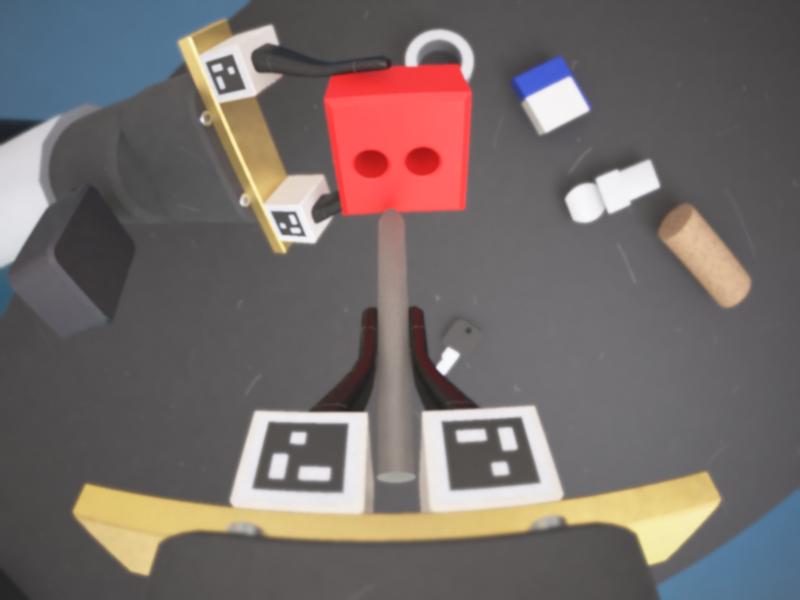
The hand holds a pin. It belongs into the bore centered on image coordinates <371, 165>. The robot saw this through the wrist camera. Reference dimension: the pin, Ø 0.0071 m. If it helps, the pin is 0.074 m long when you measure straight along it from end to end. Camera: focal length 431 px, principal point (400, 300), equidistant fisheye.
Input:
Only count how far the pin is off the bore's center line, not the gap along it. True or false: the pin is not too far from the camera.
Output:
False

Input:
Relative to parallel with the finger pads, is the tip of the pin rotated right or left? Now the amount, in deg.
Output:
0.0 degrees

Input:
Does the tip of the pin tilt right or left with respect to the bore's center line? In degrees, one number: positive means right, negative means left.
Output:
0.0

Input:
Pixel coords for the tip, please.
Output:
(391, 213)

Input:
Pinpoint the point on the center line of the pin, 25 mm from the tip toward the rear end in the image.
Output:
(392, 278)

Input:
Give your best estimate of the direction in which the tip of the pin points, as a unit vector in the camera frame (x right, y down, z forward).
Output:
[-0.02, -0.77, 0.64]

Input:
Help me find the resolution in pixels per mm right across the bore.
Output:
3.8

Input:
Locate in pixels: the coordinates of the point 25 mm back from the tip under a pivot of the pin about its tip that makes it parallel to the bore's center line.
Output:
(392, 278)

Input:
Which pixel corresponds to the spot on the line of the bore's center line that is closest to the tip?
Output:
(370, 169)

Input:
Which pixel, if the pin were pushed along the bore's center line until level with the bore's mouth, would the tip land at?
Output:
(391, 209)
